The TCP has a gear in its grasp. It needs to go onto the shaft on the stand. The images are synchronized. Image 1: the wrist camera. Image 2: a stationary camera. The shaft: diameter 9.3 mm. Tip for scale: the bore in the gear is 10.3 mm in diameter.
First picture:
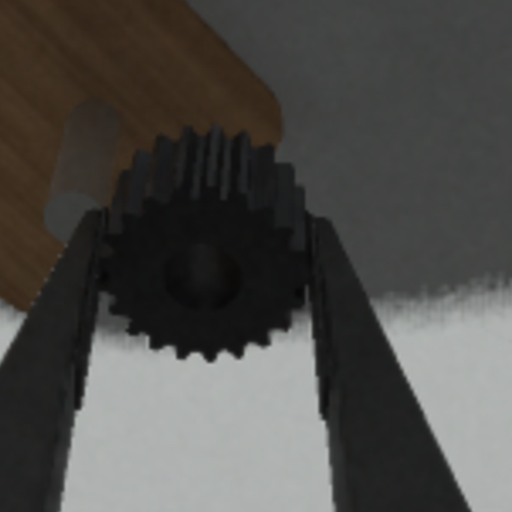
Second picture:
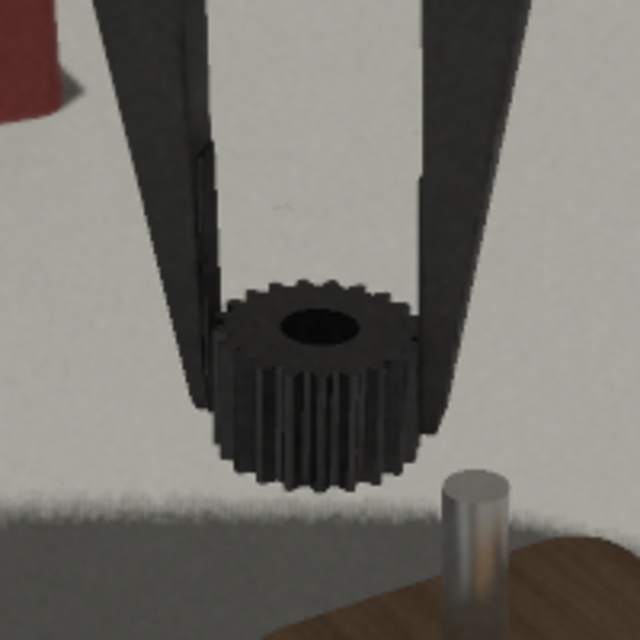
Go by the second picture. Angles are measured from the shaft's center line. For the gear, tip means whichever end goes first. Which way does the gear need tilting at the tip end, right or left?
Right
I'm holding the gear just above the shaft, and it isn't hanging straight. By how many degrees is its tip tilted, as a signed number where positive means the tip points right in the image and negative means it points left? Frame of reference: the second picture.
-2°
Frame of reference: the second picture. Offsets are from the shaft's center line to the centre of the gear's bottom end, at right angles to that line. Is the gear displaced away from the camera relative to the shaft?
No
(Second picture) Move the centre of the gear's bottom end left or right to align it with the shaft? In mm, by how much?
Right, 21.4 mm
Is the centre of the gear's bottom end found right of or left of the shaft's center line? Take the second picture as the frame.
Left
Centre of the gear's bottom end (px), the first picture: (209, 211)
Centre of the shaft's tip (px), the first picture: (74, 218)
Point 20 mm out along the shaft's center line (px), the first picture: (58, 294)
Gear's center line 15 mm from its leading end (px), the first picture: (203, 270)
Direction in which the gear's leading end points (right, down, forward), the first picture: [0.09, -0.52, 0.85]
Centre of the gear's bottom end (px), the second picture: (317, 440)
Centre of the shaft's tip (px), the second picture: (476, 486)
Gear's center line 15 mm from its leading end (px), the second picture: (319, 339)
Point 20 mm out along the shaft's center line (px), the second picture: (478, 355)
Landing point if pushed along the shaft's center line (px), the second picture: (318, 496)
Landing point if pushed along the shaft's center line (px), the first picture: (210, 181)
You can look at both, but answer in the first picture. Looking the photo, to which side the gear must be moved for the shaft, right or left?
Left
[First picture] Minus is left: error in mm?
19.4 mm
